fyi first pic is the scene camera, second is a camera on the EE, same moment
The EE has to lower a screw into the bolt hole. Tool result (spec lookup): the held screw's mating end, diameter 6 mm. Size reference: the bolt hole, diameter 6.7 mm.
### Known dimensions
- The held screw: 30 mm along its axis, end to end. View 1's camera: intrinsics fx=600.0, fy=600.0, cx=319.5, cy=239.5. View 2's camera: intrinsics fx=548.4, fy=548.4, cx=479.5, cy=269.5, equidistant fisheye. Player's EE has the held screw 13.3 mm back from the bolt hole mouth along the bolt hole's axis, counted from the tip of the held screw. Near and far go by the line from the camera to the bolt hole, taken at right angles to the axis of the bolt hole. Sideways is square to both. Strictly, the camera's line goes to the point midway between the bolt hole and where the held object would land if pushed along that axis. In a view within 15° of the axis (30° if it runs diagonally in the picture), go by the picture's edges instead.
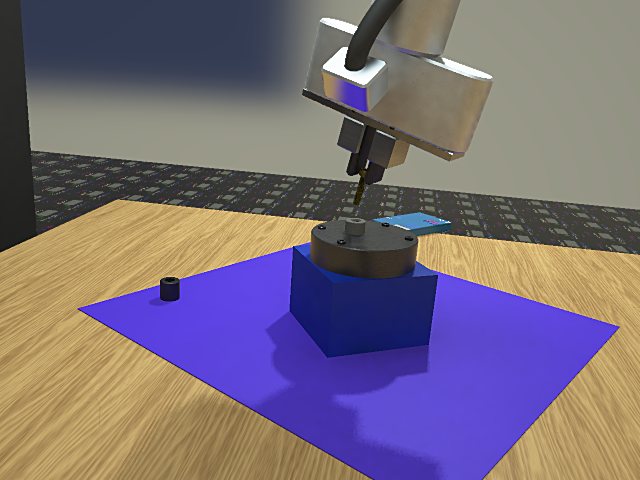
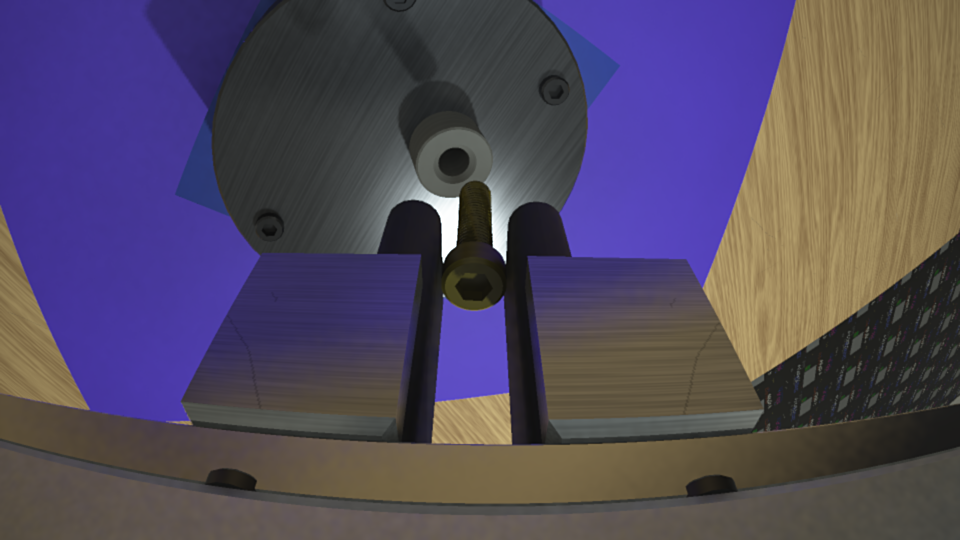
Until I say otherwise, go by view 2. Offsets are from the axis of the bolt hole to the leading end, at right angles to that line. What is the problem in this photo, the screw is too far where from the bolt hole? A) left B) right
B
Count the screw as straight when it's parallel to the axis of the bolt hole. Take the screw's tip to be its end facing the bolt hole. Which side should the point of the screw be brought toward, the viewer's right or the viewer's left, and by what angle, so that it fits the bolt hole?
The viewer's left, 11.7°
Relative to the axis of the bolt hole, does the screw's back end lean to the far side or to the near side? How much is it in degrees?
8.8 deg to the near side
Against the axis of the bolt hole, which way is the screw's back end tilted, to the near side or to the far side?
near side
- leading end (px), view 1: [356, 204]
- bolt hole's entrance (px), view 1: [355, 220]
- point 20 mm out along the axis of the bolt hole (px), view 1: [357, 196]
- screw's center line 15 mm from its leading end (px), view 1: [361, 187]
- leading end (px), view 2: [475, 194]
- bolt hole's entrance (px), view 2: [455, 164]
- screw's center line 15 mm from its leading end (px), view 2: [474, 234]
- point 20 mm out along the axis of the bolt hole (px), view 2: [478, 212]
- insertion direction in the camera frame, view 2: [-0.25, -0.59, 0.77]
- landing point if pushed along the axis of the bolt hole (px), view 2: [459, 163]
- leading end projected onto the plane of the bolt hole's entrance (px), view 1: [354, 220]
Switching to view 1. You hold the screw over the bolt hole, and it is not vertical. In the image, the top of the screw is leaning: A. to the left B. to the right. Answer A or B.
B
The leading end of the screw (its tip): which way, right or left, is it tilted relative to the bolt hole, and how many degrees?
Left, 10.6°
